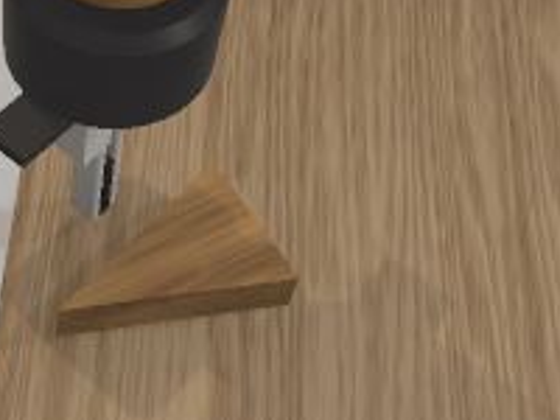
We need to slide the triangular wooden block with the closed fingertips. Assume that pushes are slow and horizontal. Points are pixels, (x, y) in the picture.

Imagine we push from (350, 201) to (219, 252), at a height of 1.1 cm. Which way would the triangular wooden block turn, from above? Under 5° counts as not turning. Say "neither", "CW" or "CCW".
neither
